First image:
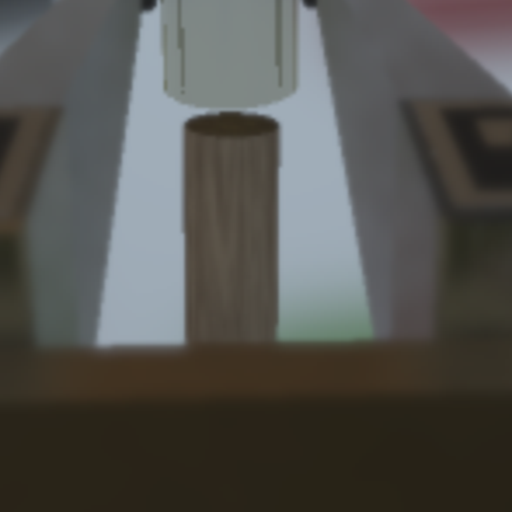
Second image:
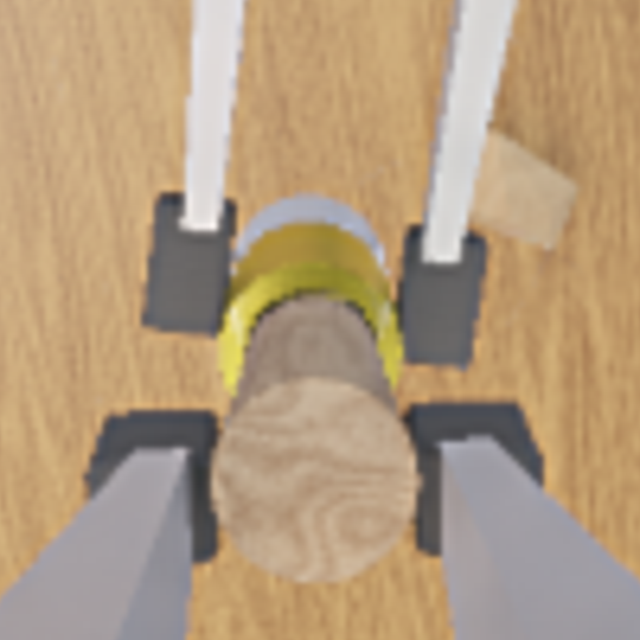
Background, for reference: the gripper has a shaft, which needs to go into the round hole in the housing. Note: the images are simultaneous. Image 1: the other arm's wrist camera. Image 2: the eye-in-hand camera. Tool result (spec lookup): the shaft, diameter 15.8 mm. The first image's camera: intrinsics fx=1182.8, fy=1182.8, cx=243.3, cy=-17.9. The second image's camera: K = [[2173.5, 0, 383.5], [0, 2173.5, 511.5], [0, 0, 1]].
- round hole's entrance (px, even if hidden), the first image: x=230, y=85
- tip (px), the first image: x=231, y=124
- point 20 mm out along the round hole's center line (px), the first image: x=232, y=197
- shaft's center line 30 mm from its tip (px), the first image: x=230, y=298
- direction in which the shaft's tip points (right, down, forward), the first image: [0.01, -0.99, -0.15]
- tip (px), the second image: x=312, y=365
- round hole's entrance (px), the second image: x=311, y=353
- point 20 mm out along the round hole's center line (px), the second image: x=312, y=393
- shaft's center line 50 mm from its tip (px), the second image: x=313, y=419
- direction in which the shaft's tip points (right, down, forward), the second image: [-0.03, -0.17, 0.99]
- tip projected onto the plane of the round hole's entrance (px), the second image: x=311, y=352
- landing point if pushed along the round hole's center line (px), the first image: x=231, y=85

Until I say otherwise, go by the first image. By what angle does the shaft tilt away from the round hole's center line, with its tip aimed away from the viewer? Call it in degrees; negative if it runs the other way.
+7

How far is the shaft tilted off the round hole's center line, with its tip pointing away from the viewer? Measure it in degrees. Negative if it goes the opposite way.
+7

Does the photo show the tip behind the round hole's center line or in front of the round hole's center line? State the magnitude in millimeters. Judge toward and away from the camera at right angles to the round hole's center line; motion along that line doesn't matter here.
in front, 0.1 mm

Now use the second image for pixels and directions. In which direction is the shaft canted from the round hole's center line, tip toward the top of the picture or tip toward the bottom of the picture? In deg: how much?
down, 7 degrees

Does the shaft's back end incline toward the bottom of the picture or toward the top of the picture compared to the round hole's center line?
up
